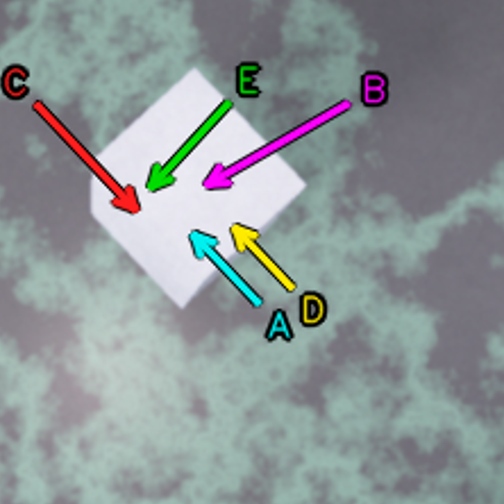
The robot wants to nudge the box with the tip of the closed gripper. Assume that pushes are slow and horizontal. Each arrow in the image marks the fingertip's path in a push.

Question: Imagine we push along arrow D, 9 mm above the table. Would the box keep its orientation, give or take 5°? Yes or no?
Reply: No
